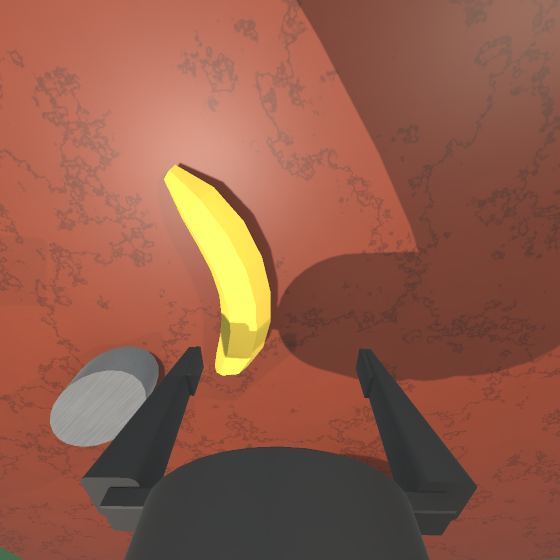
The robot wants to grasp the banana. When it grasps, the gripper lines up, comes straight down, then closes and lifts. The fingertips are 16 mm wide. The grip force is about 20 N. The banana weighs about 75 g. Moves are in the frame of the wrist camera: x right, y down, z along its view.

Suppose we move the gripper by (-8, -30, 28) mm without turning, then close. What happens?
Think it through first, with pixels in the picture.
Open fingertips: (202, 299) and (333, 300)
Their height above the table: 7 mm
Way in: clear.
The fingers overlap it by 21 mm from their tips.
Width at the pads: 32 mm
Once gripped, the pads press on it head-on.
Weight: about 75 g
Center of mass: (233, 293), 11 mm horizontally from the middle of where it's gripped
The pads can hold that.
Answer: It's held firmly, and lifts cleanly.
